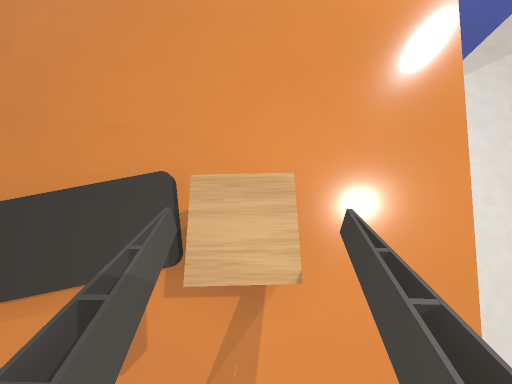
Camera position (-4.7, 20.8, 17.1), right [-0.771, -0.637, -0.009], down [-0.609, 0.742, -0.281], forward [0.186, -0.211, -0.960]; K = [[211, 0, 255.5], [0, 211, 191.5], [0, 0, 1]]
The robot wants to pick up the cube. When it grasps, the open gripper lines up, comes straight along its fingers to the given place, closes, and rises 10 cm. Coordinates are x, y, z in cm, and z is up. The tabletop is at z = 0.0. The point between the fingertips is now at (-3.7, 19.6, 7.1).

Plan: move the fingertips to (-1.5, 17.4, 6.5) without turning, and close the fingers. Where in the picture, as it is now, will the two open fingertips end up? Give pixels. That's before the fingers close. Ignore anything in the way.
(177, 164) and (325, 165)

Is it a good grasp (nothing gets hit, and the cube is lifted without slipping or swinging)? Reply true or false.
false
